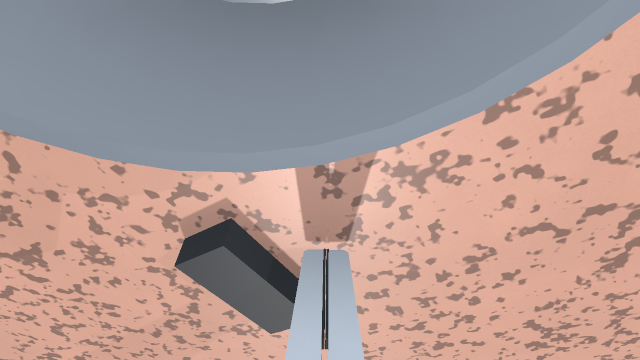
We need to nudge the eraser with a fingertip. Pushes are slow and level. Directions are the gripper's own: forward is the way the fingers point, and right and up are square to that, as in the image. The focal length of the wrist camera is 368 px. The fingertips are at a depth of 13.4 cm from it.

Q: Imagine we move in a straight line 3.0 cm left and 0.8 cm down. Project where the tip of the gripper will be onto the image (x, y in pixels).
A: (246, 265)

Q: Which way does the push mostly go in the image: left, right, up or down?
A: left

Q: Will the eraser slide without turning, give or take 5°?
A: No.
